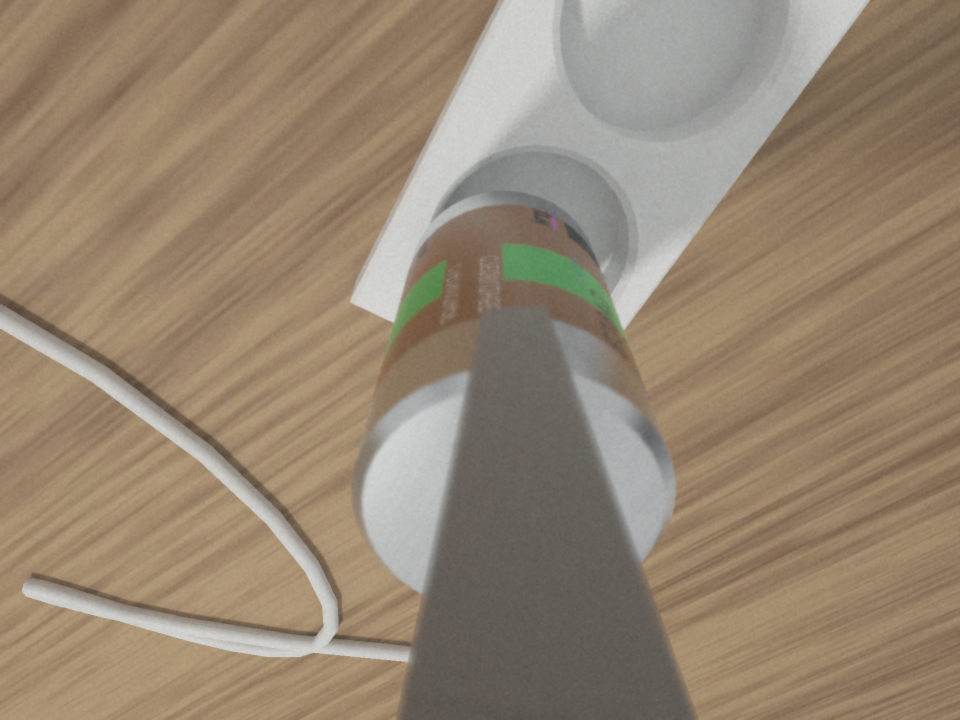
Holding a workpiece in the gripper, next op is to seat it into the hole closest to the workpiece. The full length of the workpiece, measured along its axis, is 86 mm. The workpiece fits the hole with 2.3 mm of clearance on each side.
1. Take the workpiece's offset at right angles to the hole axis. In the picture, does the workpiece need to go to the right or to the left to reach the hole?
It needs to go to the right.

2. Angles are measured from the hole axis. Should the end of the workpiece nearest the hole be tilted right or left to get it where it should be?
left

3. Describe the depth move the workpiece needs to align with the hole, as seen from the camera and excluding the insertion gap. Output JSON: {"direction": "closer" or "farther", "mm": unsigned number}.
{"direction": "closer", "mm": 2}

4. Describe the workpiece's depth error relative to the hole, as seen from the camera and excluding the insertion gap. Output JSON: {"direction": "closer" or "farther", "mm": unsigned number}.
{"direction": "farther", "mm": 2}
